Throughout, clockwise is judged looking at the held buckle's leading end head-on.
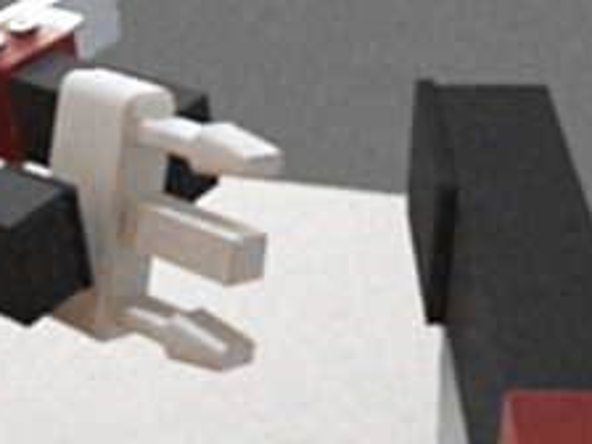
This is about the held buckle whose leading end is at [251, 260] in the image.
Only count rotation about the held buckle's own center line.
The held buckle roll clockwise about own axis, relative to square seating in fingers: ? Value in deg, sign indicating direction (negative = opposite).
23
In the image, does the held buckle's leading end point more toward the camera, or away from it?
toward
